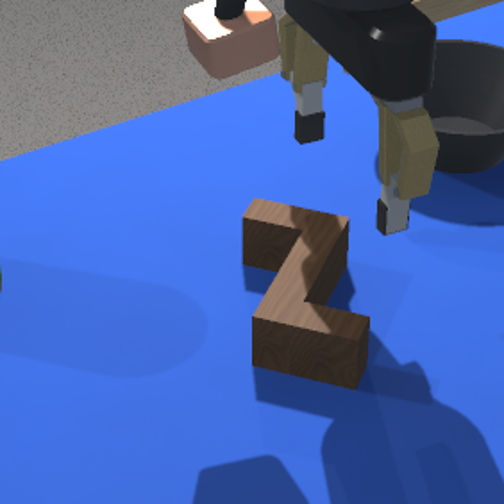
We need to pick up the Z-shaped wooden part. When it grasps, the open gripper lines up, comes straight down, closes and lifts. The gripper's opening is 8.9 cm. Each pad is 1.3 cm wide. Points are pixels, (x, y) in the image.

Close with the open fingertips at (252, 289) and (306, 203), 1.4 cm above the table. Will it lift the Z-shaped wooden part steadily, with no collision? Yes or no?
Yes
